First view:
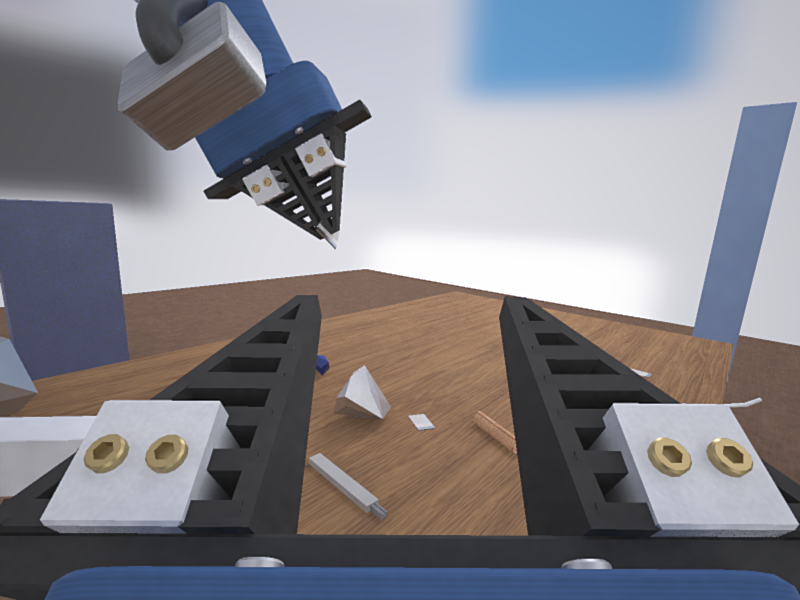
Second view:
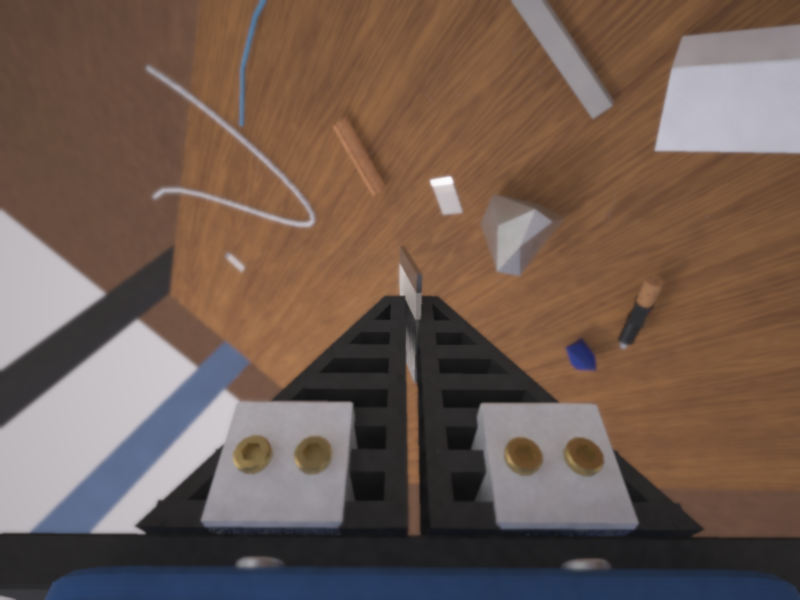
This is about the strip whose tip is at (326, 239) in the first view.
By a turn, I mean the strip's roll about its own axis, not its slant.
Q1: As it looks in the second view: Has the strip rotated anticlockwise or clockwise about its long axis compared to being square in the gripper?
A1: anticlockwise
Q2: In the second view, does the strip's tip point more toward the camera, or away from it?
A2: toward
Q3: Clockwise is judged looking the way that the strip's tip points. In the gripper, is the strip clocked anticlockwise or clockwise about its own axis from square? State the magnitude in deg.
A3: 12° clockwise
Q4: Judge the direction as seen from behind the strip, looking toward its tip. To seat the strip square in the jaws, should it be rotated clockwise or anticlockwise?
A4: anticlockwise
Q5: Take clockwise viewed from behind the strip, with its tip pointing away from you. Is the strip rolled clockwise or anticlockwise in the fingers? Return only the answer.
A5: clockwise
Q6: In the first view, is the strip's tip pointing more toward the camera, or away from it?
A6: toward
